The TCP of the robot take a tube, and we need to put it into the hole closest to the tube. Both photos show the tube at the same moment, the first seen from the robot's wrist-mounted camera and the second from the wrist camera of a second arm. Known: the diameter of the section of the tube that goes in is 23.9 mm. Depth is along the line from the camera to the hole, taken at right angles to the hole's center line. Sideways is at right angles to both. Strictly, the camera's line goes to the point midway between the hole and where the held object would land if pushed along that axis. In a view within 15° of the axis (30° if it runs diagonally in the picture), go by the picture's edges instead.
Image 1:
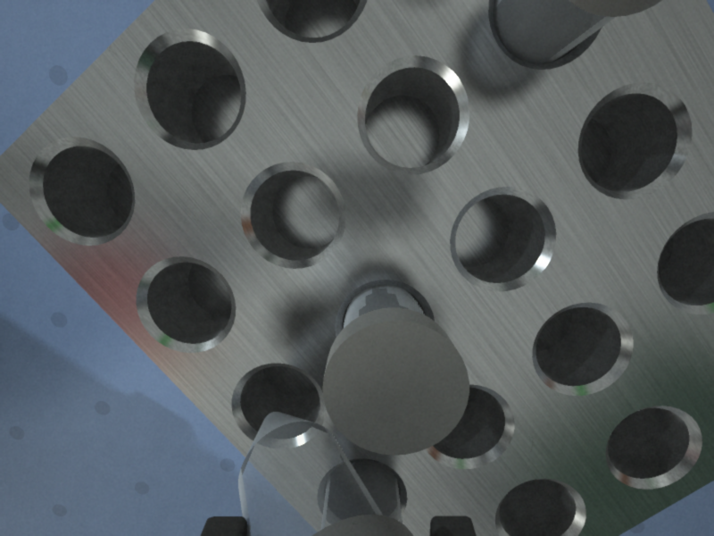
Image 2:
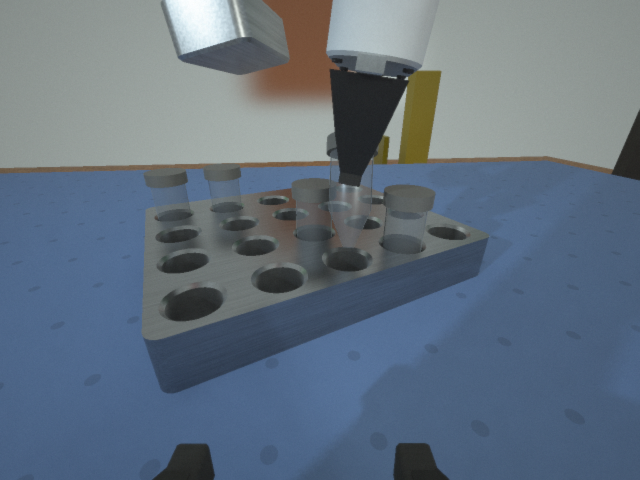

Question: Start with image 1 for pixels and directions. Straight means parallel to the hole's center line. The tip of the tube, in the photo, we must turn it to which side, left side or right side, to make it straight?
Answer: right

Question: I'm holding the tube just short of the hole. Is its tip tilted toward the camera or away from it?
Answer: Away from the camera.
